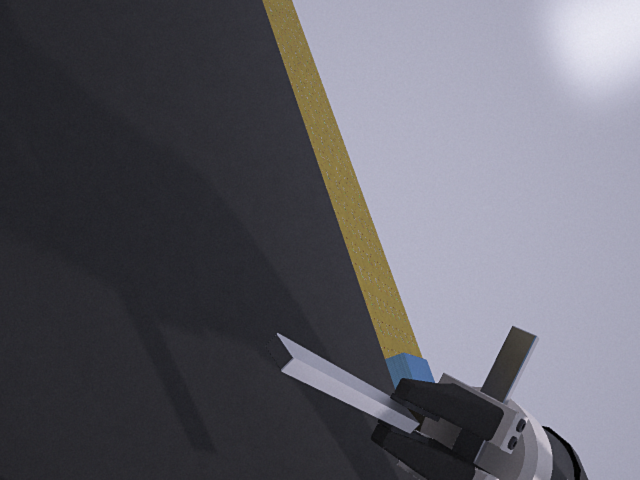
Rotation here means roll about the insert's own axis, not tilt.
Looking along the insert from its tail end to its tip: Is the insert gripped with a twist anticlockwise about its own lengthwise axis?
Yes
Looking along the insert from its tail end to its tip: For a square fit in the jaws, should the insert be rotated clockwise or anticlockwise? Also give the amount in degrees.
19 degrees clockwise
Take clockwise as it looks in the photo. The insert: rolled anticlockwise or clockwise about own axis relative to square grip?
Clockwise
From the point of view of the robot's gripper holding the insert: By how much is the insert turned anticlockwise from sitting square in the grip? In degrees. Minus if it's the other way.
19
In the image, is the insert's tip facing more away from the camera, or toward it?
Toward
